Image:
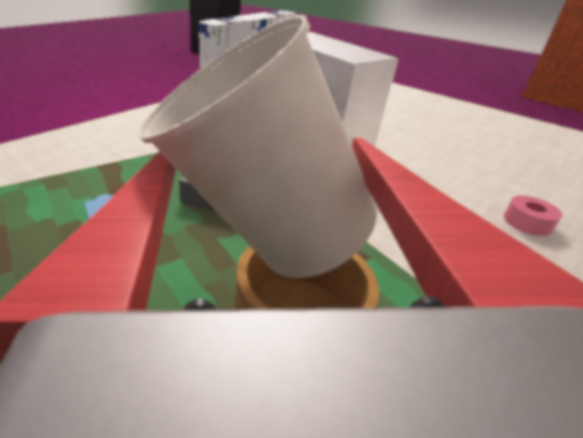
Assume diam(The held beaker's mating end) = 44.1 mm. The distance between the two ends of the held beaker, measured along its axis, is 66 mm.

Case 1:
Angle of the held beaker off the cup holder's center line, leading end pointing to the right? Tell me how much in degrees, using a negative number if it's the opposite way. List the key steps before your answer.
Leading end at [316, 230]
50 mm back along its center line: [245, 120]
If it were straight, that would be at [343, 96]
The difference has a component of 91.8 px to the left
At about 3.3 px/mm, that's 91.8 / 3.3 = 27.8 mm
Its top leans asin(27.8 / 50) = 34° that way, so its leading end points to the right
Final answer: +34
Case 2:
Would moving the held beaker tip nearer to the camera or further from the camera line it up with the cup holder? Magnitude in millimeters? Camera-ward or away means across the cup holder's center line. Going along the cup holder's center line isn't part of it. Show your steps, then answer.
Leading end at [316, 230], cup holder at [306, 274]
Gap along the axis ≈ 20.3 mm
Pushed straight in, it lands at [308, 270]
Its miss has a component of 4.9 px further from the camera
Scale that way ≈ 1.74 px/mm
Offset = 4.9 / 1.74 = 2.8 mm
Final answer: nearer, 2.8 mm
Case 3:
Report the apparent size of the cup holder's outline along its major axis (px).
125 px
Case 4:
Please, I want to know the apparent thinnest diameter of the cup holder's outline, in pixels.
84 px
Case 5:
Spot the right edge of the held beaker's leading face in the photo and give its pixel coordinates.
[376, 216]
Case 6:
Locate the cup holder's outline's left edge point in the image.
[248, 260]
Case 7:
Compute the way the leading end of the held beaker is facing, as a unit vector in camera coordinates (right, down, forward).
[0.55, 0.72, 0.42]
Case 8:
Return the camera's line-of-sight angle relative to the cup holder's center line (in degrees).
47°
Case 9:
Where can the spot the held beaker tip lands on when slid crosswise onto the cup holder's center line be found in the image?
[314, 234]
